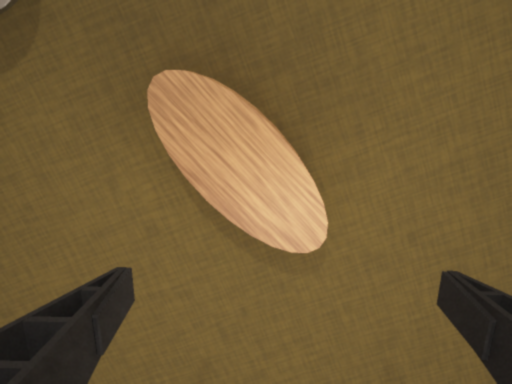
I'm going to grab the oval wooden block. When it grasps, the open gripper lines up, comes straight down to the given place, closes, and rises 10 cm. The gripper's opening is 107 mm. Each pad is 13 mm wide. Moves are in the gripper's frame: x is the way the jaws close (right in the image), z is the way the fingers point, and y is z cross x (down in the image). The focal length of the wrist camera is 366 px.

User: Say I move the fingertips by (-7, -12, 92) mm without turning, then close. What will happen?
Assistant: It's held firmly, and lifts cleanly.

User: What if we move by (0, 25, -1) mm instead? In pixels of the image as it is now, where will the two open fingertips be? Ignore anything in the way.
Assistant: (138, 345) and (429, 349)
